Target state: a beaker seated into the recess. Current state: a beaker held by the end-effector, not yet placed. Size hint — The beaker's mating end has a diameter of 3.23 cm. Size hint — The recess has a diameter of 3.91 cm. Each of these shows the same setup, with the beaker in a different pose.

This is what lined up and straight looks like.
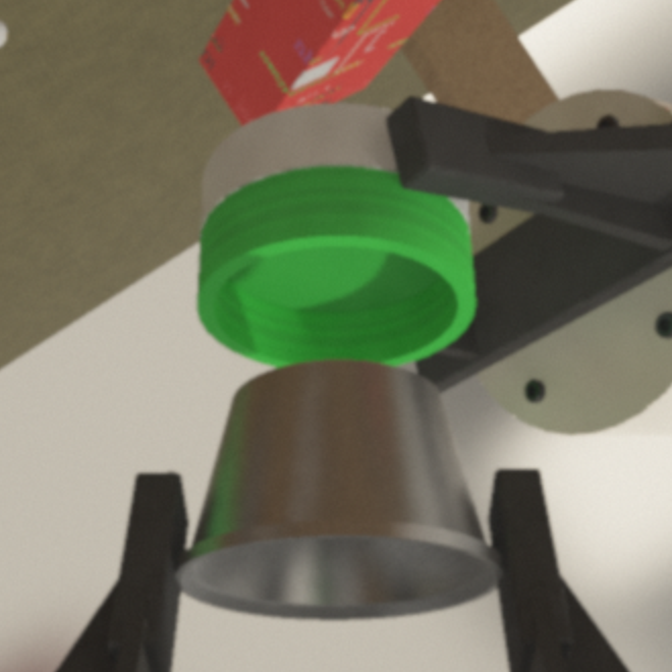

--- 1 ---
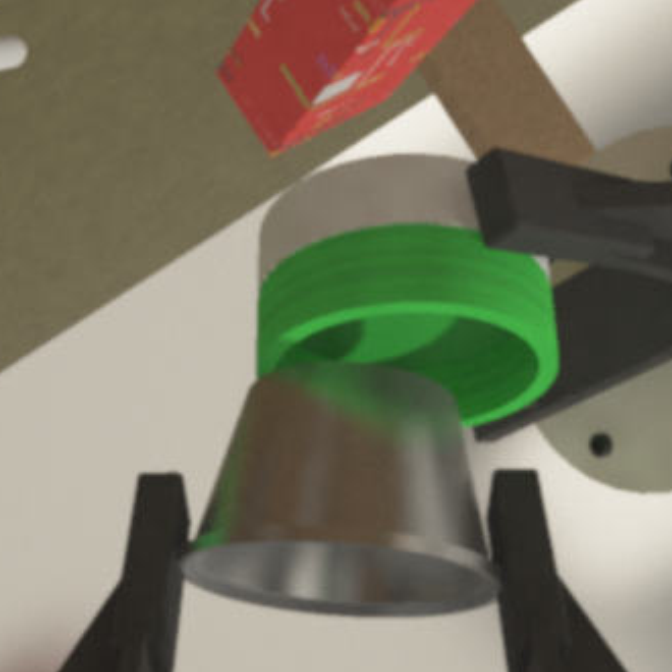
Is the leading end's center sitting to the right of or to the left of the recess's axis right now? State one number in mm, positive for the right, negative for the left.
-8.2
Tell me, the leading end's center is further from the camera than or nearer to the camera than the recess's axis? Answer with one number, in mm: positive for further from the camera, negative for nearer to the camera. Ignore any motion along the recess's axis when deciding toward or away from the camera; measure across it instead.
6.4
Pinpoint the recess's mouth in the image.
(405, 376)
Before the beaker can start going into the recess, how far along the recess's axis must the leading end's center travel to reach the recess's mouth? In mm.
1.6 mm

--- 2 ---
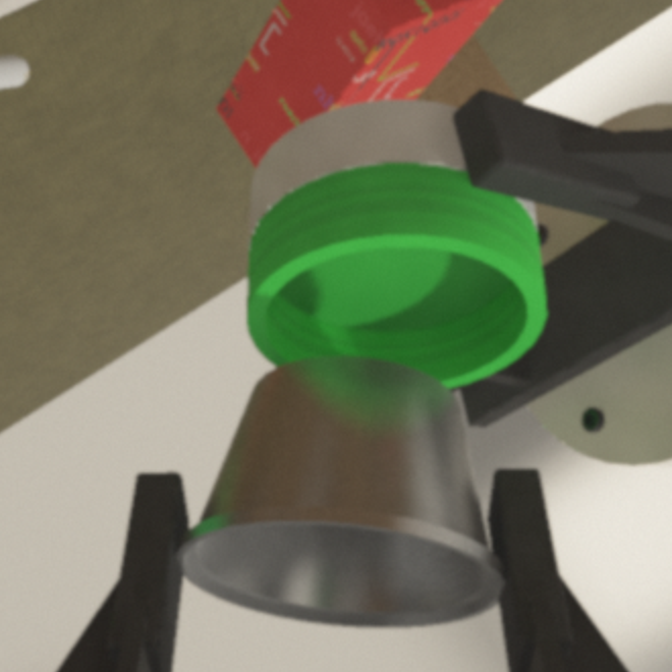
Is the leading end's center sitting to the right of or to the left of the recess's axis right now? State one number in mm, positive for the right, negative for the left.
-6.5
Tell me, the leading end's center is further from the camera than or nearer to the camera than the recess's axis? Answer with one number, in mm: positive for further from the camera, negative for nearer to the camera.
10.3
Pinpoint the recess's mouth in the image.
(395, 325)
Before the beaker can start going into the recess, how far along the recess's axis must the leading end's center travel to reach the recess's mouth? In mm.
8.5 mm

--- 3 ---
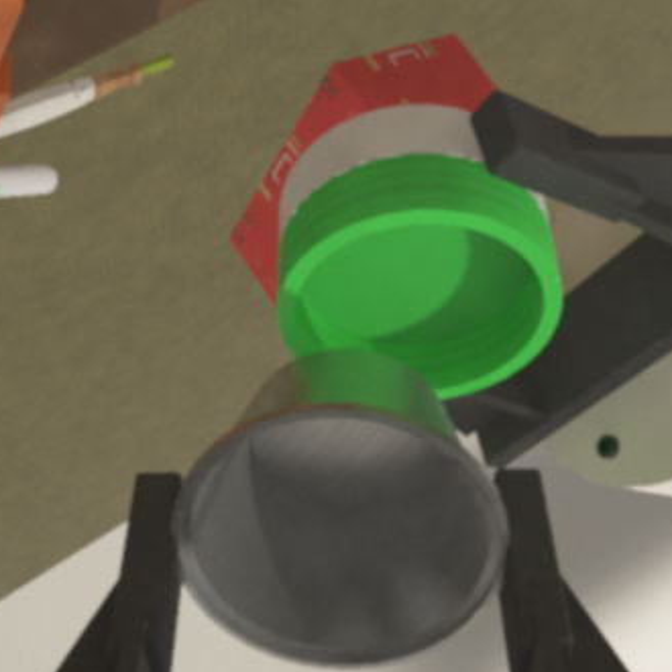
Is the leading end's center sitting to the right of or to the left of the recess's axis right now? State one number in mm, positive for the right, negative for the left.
-12.2
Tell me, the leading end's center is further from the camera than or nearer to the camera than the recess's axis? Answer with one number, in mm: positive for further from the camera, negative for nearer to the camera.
13.0
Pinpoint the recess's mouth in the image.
(418, 315)
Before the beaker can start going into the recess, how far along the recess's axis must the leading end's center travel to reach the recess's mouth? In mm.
13.1 mm

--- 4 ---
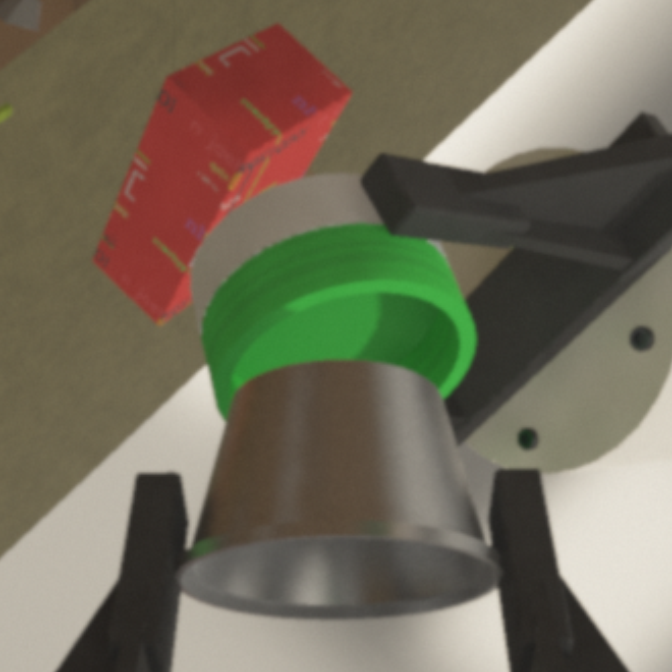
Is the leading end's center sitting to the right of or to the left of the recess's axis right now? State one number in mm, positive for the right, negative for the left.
-3.1
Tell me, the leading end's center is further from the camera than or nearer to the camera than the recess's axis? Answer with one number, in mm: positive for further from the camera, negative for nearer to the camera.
-7.3
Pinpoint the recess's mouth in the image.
(346, 373)
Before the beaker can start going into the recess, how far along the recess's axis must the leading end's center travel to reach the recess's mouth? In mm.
10.6 mm

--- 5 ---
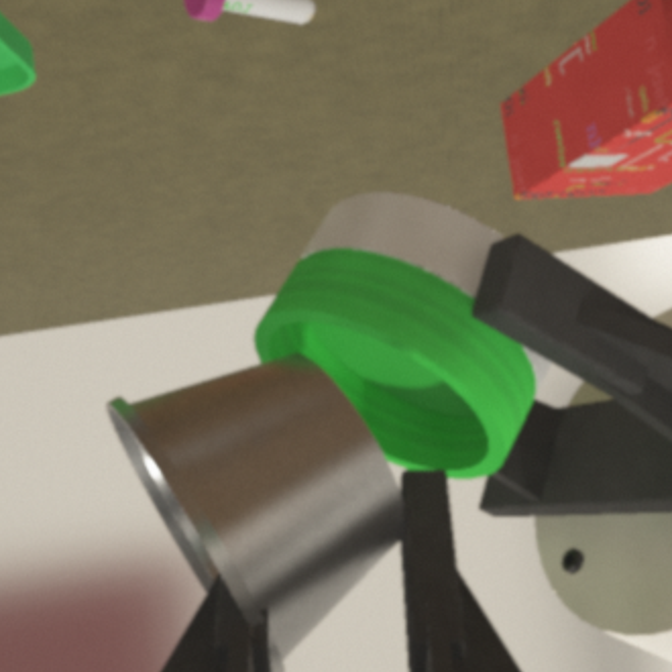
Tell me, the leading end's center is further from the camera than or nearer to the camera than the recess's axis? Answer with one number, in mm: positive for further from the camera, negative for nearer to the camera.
-3.8
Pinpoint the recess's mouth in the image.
(375, 400)
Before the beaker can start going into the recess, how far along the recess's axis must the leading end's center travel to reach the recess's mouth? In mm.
10.7 mm

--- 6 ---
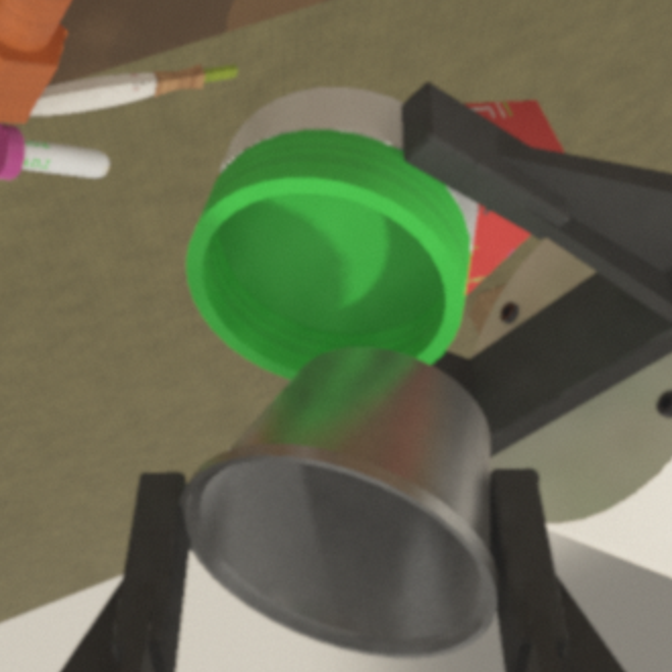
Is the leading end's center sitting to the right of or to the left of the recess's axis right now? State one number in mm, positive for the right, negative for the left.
14.6
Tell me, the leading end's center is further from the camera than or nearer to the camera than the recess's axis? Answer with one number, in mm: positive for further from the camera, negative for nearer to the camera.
10.4
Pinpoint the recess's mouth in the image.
(322, 293)
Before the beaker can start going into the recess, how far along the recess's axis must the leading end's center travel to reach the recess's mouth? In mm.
13.9 mm

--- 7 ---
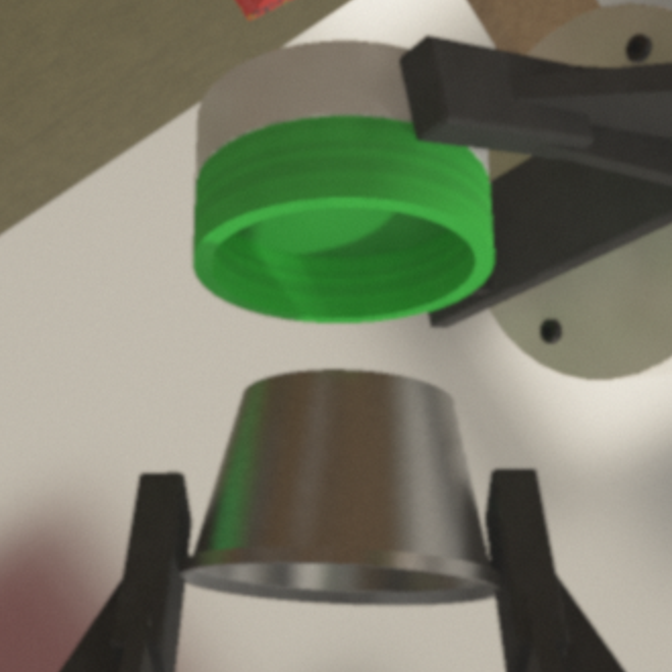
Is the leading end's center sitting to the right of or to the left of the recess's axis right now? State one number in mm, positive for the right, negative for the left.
0.5
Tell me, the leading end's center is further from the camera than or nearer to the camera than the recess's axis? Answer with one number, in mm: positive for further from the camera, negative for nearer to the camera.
9.7
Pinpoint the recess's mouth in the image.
(342, 269)
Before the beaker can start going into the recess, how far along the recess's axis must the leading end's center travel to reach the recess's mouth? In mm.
17.8 mm
